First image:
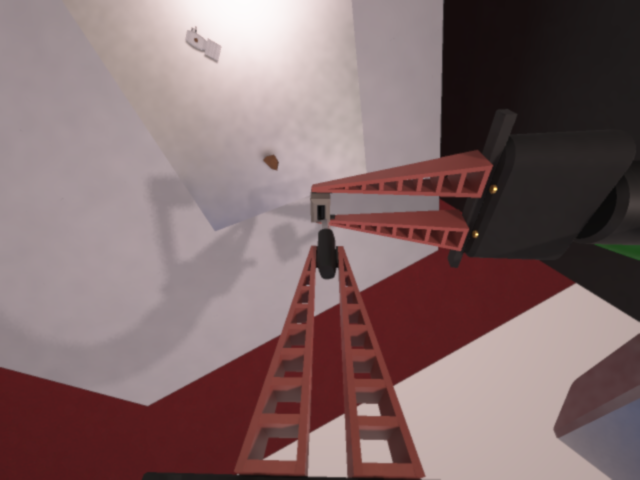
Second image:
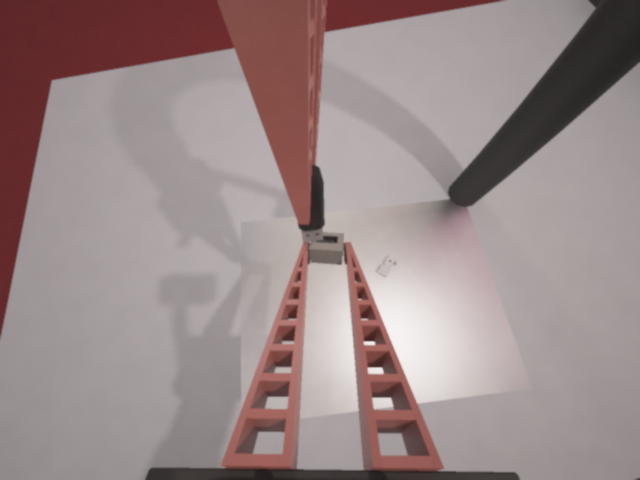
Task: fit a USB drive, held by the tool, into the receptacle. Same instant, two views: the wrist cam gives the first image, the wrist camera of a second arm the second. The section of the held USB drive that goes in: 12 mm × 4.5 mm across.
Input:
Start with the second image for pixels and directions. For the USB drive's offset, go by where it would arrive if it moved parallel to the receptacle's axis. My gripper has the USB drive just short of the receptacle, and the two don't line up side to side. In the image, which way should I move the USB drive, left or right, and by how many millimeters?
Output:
Right, 9 mm
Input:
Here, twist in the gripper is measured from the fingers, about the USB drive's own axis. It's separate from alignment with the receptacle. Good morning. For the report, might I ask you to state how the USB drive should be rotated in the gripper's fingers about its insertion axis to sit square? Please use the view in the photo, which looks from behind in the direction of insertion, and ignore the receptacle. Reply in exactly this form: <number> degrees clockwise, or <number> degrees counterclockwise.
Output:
15 degrees clockwise
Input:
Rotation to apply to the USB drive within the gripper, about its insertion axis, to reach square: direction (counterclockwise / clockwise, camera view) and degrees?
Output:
clockwise, 15°
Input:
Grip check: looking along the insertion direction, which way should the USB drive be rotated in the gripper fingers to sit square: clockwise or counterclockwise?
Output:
Clockwise
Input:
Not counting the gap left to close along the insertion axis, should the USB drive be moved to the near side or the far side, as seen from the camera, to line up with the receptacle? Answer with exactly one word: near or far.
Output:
far
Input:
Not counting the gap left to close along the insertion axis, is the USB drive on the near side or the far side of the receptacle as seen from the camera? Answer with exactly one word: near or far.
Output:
near
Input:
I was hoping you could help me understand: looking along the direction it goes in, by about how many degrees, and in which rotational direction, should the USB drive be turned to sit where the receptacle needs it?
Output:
15° clockwise
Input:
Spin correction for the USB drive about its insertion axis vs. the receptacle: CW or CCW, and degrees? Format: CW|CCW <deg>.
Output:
CW 15
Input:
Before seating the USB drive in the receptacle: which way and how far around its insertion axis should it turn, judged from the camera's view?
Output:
clockwise 15°
